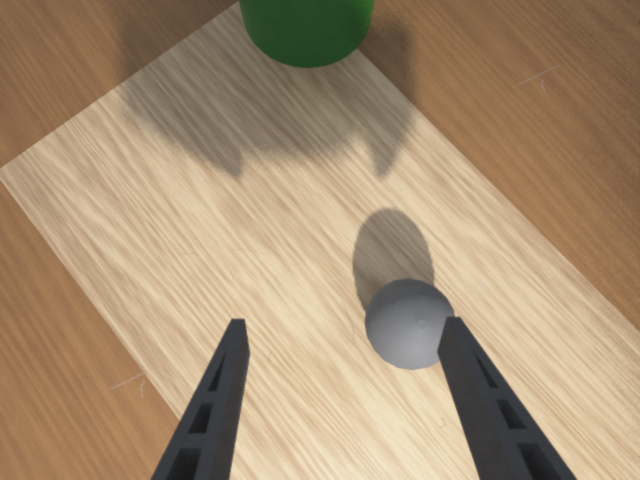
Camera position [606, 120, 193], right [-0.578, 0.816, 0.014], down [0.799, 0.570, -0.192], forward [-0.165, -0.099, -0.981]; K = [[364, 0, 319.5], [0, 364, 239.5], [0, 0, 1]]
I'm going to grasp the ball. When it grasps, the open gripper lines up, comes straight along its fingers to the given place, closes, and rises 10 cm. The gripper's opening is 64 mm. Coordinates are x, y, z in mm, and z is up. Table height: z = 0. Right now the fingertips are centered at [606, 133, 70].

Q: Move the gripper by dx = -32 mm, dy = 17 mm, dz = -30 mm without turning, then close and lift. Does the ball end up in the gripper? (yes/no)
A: no

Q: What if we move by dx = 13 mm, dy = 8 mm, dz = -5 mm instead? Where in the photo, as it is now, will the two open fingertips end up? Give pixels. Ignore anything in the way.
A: [246, 381] and [437, 379]

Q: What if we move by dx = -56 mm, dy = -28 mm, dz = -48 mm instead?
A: [289, 199] and [419, 198]

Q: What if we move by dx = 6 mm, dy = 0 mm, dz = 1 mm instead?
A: [235, 353] and [432, 351]

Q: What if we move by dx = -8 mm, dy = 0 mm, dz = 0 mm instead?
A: [261, 317] and [453, 315]
